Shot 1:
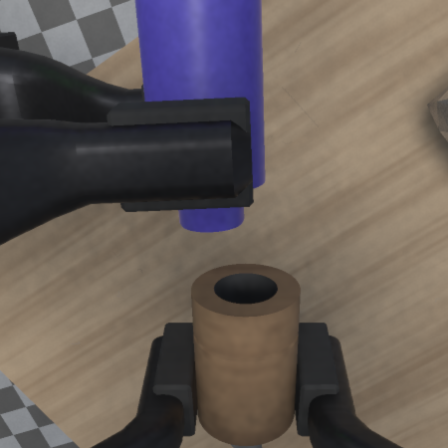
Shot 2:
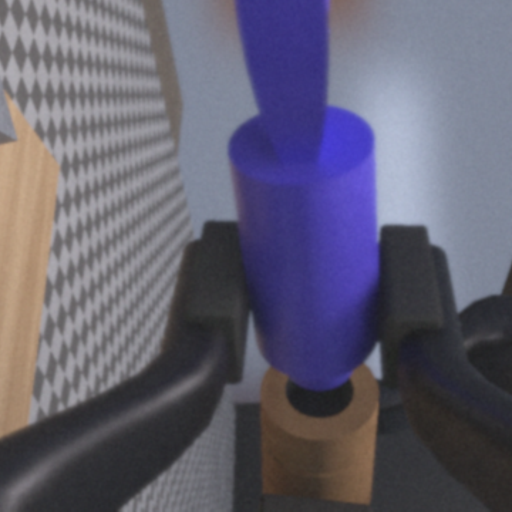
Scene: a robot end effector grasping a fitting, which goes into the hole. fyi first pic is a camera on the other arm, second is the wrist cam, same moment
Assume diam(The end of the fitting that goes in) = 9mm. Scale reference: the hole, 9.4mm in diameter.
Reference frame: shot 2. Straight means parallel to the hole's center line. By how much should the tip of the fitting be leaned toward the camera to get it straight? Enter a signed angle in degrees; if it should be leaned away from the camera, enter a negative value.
2°
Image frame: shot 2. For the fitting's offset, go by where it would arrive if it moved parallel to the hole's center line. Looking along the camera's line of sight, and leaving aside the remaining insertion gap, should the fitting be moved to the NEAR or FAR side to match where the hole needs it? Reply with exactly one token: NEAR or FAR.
FAR
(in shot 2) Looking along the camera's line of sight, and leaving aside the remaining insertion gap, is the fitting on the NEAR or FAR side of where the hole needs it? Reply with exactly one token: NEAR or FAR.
NEAR
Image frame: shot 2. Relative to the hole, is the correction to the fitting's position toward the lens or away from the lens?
Away from the lens
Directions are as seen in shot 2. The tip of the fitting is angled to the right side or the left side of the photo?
It is angled to the right side.
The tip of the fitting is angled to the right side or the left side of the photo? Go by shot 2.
It is angled to the right side.
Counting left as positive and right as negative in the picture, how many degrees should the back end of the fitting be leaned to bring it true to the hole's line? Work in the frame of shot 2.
-4°
